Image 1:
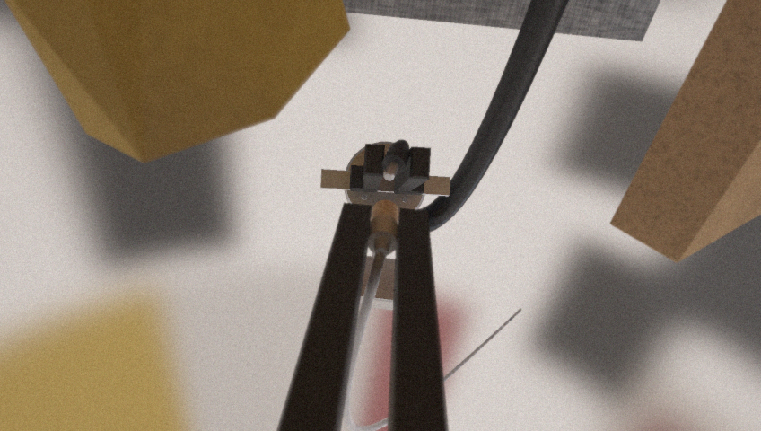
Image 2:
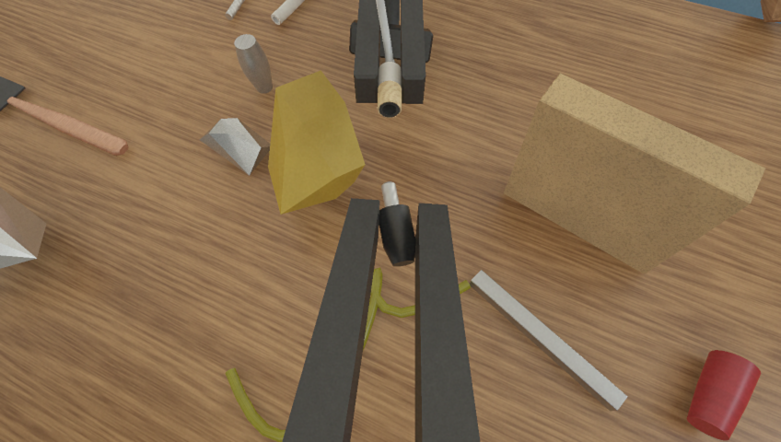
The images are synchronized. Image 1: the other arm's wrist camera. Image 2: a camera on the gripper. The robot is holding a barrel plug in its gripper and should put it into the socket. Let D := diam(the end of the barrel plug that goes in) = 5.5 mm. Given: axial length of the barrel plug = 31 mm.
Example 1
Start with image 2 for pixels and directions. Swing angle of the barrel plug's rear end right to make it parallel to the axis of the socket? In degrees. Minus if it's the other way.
-11
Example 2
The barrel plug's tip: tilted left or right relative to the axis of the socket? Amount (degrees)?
11° left
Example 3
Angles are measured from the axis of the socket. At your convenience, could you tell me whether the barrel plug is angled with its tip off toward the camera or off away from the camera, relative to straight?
Toward
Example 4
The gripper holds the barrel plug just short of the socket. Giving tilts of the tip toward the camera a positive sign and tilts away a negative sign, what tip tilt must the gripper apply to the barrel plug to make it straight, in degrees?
-11°
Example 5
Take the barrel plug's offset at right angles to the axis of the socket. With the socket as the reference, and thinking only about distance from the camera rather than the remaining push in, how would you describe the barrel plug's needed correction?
Further from the camera
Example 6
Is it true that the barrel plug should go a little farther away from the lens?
Yes
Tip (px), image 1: [388, 177]
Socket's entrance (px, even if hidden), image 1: [385, 211]
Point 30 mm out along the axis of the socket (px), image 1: [388, 180]
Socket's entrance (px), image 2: [389, 109]
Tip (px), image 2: [387, 183]
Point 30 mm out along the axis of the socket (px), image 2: [388, 165]
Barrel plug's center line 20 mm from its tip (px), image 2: [397, 233]
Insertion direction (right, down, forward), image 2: [0.00, -0.87, 0.49]
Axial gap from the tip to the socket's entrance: 40.7 mm
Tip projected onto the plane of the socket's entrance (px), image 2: [389, 104]
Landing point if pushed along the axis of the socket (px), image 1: [384, 217]
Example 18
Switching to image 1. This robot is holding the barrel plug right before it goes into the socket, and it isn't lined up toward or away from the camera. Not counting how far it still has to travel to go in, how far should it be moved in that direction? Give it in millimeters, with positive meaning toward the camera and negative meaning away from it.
+3.1 mm
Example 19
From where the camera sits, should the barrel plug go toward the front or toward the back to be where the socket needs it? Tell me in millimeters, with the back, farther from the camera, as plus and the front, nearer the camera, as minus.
-3.1 mm
